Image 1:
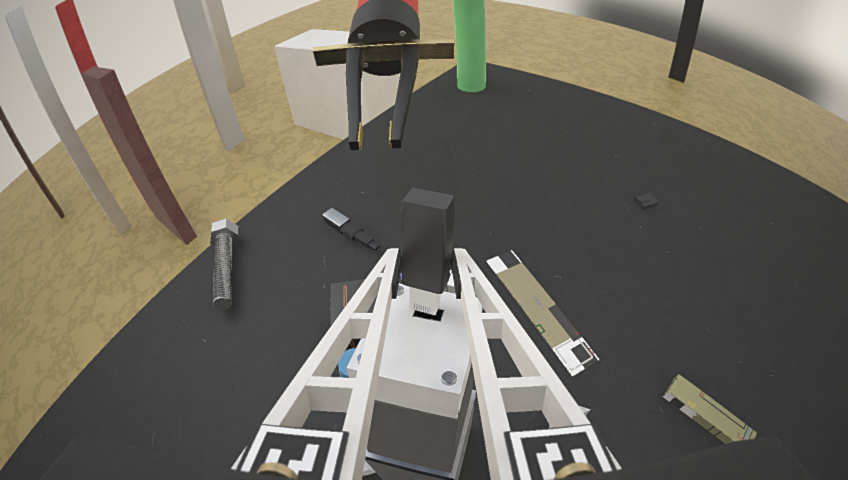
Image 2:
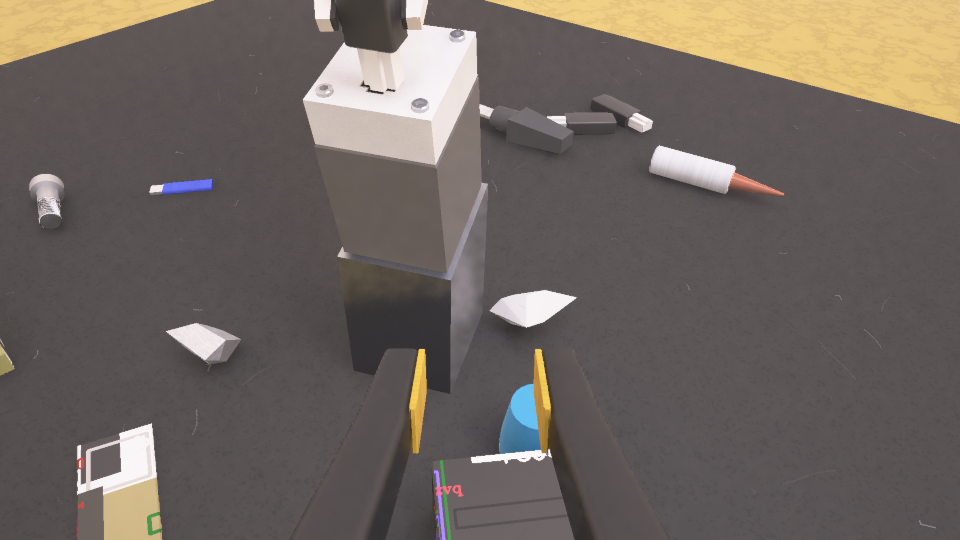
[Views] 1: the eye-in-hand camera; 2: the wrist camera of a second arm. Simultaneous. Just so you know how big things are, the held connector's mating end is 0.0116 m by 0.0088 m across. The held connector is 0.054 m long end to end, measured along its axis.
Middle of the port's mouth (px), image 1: [428, 313]
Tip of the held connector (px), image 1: [424, 307]
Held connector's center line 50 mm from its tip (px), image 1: [428, 209]
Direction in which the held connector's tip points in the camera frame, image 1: [-0.03, 0.79, 0.61]
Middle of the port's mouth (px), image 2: [380, 82]
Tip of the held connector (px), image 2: [384, 82]
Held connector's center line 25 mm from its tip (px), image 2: [371, 11]
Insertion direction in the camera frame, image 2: [0.02, 0.62, 0.78]
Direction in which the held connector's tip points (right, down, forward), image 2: [0.05, 0.64, 0.77]
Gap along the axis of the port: 1.6 mm
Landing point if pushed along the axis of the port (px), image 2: [385, 86]
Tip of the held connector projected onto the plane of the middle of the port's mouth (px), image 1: [424, 309]

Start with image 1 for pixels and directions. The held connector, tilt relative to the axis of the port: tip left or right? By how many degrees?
Left, 1.7°

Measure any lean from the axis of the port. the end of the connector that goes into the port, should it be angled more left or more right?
right

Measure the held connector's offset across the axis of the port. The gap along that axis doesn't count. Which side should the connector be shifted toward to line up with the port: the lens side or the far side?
the lens side

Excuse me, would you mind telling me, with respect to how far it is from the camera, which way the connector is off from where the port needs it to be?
Too far from the camera

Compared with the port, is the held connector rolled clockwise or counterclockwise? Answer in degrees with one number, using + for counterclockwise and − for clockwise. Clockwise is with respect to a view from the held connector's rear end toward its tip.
-4.0

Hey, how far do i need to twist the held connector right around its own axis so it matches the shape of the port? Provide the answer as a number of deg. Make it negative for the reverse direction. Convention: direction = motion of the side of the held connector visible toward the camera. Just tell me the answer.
+4.0

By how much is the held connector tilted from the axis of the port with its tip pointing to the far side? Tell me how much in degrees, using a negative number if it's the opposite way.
+1.1

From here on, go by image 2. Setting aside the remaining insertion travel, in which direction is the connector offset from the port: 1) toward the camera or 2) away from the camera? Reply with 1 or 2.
1

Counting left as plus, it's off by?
-1.3 mm

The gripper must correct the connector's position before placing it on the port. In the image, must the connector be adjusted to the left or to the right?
To the left
